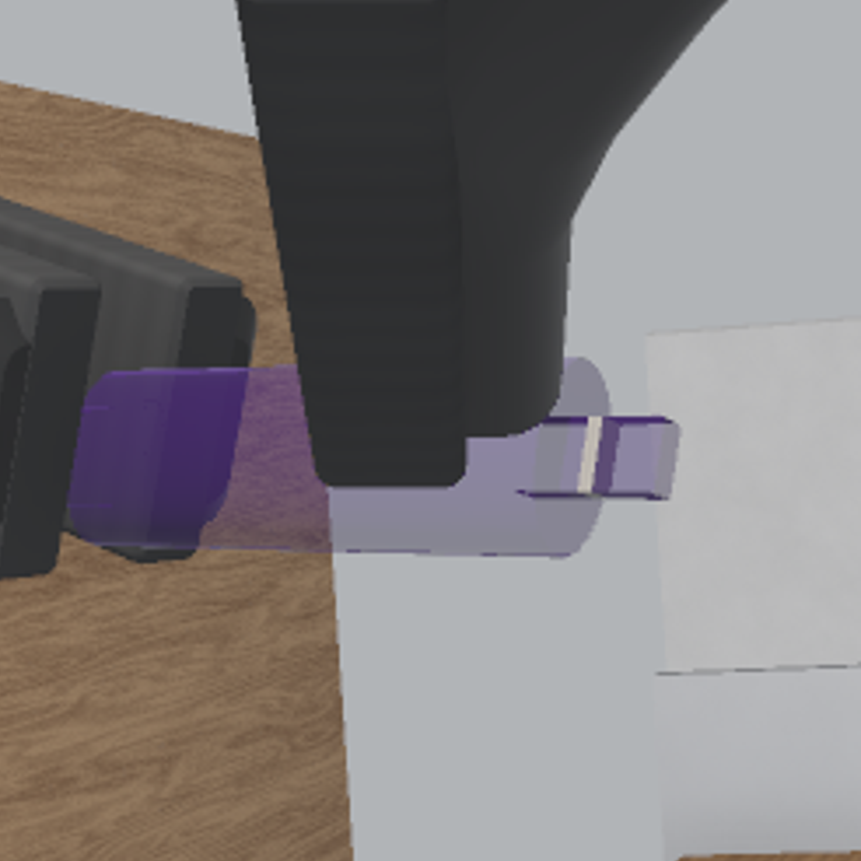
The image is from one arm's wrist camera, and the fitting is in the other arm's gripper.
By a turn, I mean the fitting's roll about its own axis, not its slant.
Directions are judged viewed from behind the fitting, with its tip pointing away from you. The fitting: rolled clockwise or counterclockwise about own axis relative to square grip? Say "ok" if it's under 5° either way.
Counterclockwise
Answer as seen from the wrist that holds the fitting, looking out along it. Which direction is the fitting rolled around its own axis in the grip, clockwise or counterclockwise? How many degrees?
Counterclockwise, 18°
